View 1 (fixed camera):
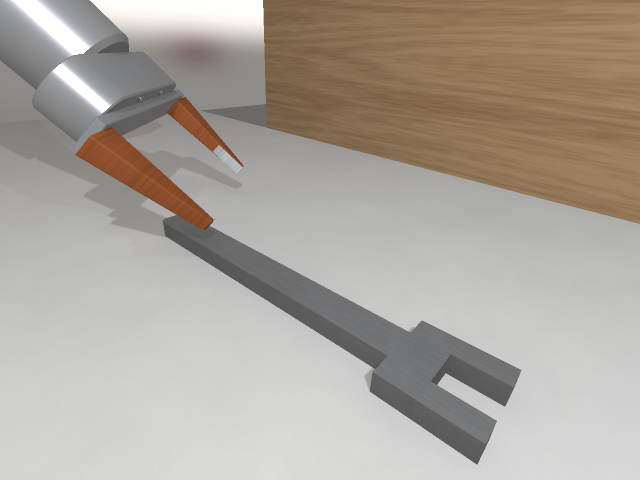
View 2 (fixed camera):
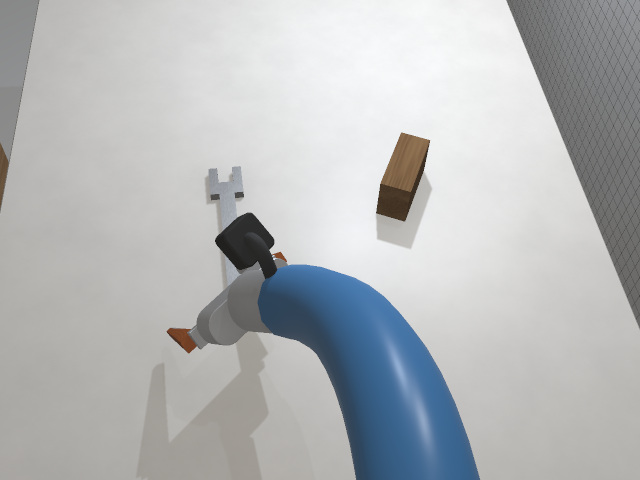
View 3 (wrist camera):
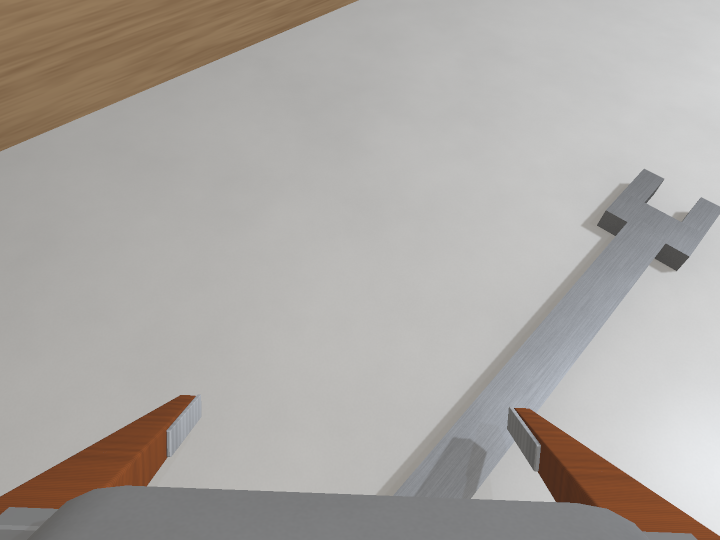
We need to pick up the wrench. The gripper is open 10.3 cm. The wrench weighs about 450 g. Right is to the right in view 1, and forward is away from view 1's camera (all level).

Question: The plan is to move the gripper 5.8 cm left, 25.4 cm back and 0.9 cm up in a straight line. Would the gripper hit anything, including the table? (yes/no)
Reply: yes
